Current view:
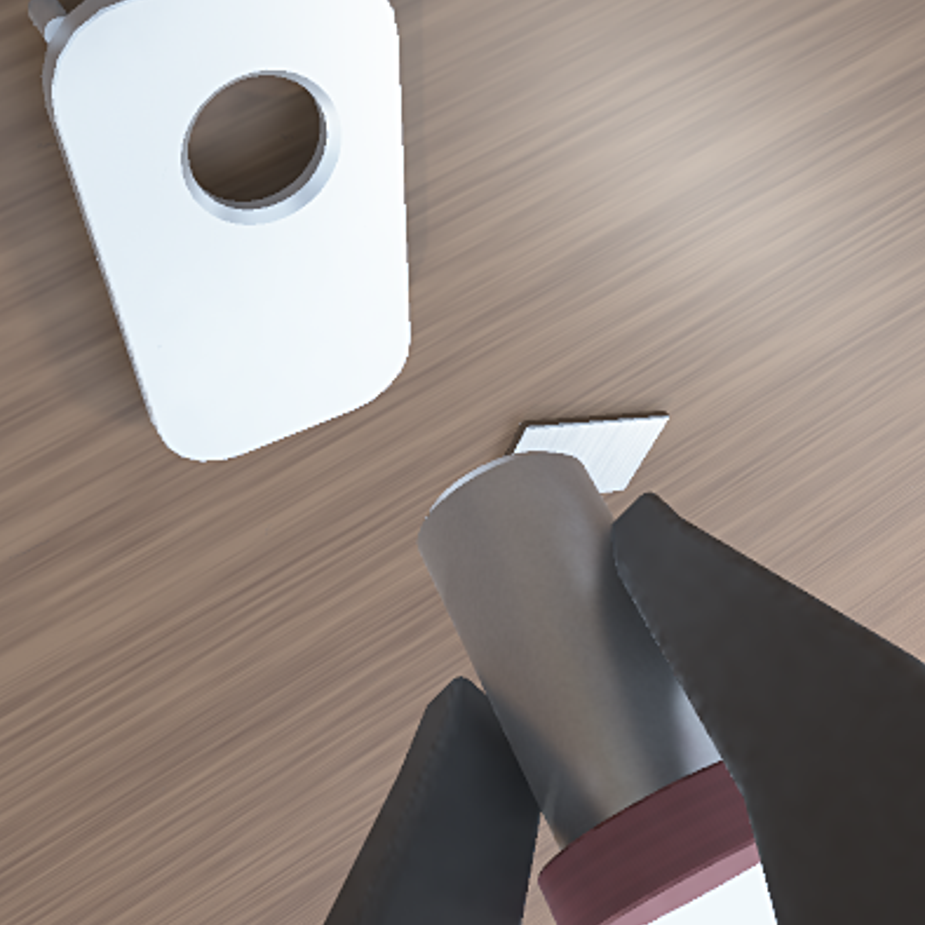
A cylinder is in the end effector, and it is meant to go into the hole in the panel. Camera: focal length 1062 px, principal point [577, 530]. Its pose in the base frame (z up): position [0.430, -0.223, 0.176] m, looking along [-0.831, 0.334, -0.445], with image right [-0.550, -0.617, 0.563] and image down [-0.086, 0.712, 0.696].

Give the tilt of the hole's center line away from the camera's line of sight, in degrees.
39

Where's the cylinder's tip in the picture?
[498, 500]

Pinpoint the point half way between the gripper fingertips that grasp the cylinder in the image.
[577, 644]

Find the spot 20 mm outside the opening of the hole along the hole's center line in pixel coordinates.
[315, 214]

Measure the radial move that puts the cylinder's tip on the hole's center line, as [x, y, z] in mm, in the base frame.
[-3.6, -4.1, 0.0]

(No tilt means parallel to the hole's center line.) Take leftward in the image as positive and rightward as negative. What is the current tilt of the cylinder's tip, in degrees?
-9°

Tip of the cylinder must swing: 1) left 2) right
1

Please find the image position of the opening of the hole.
[264, 151]

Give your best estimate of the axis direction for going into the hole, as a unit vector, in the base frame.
[0.00, 0.00, -1.00]

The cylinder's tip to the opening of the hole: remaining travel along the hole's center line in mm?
88 mm

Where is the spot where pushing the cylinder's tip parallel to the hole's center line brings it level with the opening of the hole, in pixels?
[236, 163]

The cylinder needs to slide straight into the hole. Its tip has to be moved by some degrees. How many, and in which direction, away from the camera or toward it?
3 degrees, away from the camera.

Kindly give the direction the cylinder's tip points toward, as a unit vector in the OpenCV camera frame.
[-0.44, -0.80, 0.40]

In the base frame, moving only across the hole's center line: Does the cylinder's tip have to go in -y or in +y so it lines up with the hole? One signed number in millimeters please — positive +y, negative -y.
-4

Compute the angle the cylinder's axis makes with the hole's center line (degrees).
10
